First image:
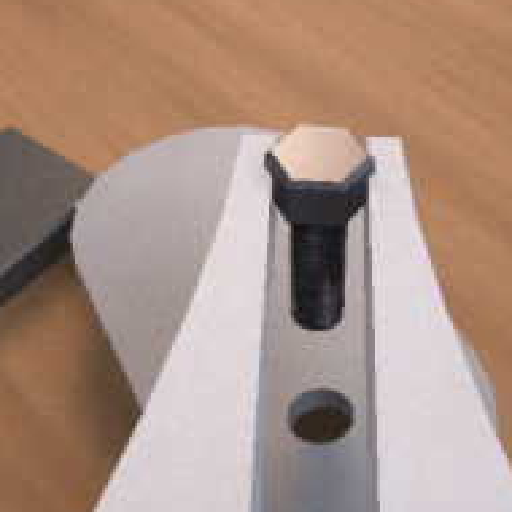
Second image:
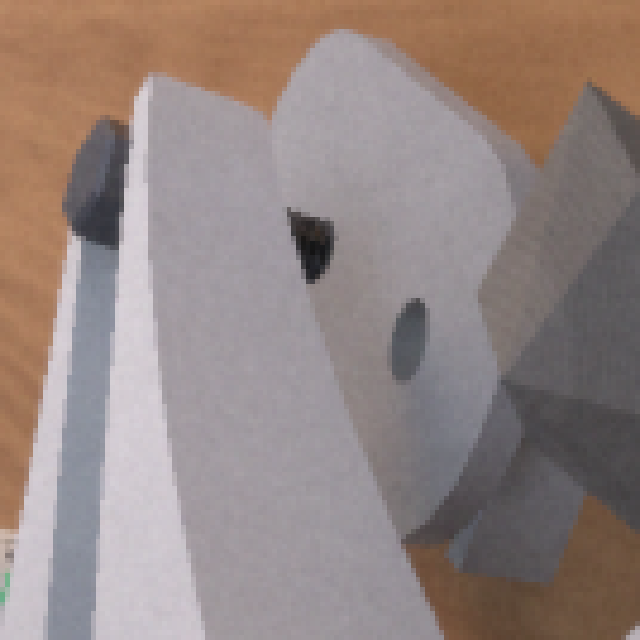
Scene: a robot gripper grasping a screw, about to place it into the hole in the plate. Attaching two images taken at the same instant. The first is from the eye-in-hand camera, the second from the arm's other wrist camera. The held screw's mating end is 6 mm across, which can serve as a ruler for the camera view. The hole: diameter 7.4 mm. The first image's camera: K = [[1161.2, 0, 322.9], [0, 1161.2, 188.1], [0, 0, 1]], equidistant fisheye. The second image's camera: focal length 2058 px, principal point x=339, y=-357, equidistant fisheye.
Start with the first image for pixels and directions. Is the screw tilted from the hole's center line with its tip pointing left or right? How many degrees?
4° left
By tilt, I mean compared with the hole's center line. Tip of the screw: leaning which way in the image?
Left
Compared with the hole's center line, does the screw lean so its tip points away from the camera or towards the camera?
towards
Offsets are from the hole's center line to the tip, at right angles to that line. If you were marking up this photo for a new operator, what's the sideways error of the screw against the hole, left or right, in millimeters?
Right, 1 mm
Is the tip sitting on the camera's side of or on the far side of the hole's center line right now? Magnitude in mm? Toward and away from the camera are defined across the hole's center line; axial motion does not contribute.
9 mm to the far side
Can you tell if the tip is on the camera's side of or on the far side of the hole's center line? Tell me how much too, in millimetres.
9 mm to the far side
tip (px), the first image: x=317, y=313
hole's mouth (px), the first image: x=320, y=415
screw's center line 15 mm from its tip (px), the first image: x=318, y=210
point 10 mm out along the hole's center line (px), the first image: x=315, y=359
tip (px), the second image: x=320, y=253
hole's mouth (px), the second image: x=408, y=340
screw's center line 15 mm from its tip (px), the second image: x=164, y=201
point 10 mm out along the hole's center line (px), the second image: x=301, y=318
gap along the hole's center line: 7 mm
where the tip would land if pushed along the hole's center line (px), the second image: x=394, y=269
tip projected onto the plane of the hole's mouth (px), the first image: x=320, y=353
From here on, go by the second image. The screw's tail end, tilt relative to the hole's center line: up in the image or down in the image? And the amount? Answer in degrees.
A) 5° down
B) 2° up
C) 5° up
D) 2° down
C
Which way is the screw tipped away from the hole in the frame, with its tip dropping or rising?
dropping
